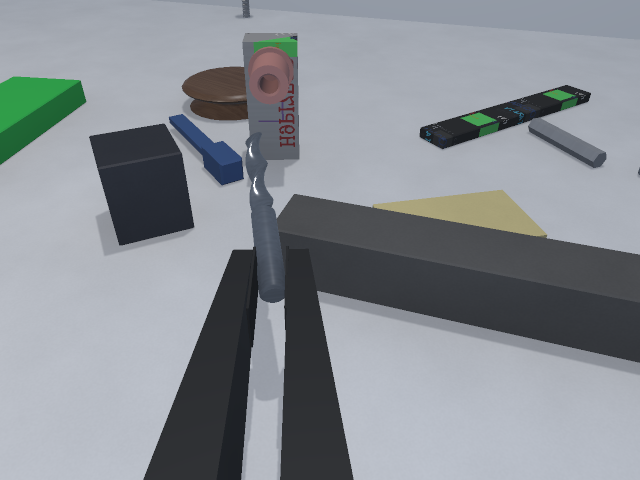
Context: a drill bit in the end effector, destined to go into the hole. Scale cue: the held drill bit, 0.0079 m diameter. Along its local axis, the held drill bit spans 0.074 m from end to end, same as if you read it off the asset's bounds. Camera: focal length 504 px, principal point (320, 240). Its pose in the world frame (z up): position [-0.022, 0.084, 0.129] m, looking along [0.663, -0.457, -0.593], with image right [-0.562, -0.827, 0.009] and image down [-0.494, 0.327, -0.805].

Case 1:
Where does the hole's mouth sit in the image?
(269, 85)
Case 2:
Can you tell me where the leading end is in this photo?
(253, 138)
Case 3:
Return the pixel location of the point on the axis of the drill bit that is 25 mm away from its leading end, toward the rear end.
(259, 181)
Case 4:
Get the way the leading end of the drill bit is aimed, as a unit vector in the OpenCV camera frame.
[-0.16, -0.71, 0.68]
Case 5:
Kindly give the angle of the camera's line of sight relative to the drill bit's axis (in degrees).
35
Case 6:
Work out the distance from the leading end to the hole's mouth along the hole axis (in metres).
0.0526
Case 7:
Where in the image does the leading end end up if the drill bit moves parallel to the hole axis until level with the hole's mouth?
(261, 89)
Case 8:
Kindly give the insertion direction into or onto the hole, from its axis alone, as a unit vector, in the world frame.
[0.85, -0.53, 0.00]
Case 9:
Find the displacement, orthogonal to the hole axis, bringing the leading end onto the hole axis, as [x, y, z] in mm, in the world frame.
[-1.8, -2.9, 1.9]
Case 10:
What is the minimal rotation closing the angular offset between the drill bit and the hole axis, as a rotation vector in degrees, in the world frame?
[5, 8, -8]
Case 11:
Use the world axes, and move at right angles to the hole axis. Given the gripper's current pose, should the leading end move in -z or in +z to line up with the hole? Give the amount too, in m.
0.0019 m +z
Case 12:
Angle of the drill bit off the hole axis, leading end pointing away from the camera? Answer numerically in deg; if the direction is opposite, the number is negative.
-8
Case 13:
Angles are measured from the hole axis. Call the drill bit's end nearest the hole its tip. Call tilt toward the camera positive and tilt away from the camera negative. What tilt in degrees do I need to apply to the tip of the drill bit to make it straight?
-8°
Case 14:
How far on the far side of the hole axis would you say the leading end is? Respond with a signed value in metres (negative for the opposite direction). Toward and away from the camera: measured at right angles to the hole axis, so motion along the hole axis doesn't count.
0.0025
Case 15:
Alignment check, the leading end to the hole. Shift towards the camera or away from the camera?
Towards
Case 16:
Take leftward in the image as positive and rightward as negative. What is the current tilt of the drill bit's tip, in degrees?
9°
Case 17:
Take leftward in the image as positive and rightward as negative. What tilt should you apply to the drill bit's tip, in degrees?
-9°
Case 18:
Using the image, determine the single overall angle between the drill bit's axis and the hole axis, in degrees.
13
